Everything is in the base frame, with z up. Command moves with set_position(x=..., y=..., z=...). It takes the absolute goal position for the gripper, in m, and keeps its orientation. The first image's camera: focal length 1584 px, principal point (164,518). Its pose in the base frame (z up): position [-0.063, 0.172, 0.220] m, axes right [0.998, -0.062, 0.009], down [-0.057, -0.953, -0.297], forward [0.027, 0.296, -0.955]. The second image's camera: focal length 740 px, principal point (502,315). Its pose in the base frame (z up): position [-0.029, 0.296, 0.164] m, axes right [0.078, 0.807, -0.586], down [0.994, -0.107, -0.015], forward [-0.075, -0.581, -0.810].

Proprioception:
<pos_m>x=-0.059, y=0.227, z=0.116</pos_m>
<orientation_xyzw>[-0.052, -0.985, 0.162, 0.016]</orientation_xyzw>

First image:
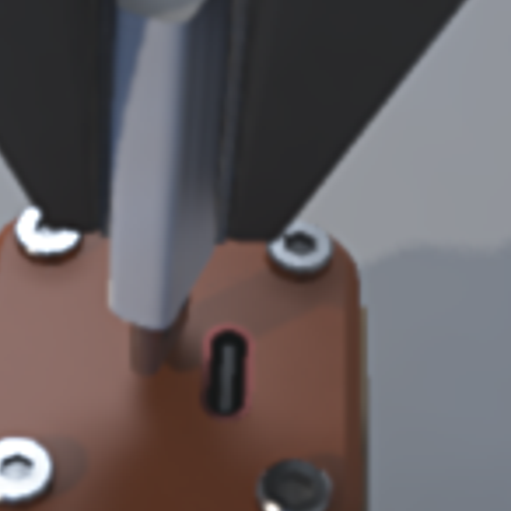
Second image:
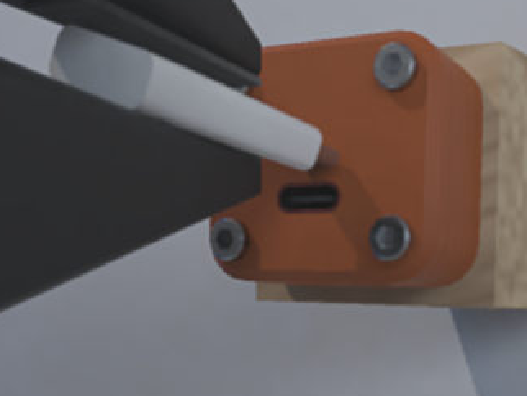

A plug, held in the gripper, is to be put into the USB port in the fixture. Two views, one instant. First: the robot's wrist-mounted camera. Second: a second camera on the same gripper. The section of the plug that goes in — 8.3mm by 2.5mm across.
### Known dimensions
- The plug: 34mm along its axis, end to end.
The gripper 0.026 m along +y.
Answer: set_position(x=-0.059, y=0.253, z=0.116)
